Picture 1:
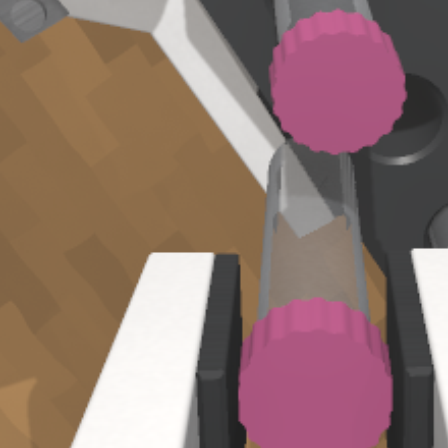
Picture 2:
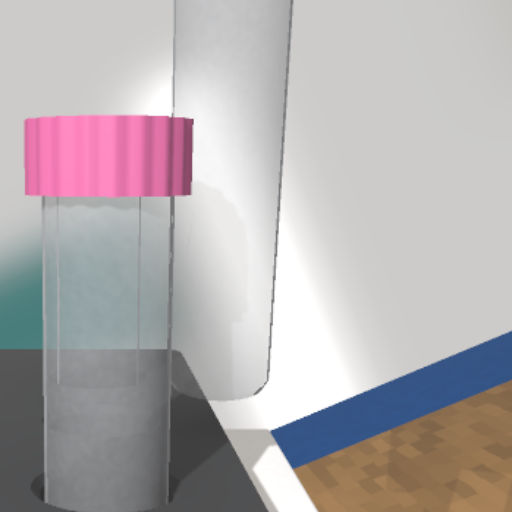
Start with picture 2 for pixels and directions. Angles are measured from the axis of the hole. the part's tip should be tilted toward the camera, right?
yes
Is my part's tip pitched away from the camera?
Yes.
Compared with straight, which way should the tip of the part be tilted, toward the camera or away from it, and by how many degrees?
Toward the camera, 9°
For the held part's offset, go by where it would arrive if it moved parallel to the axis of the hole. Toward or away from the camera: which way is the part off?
Toward the camera
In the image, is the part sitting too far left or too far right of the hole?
Right
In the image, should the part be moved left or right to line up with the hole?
Left
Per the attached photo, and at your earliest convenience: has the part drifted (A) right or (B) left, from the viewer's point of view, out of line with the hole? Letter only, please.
A
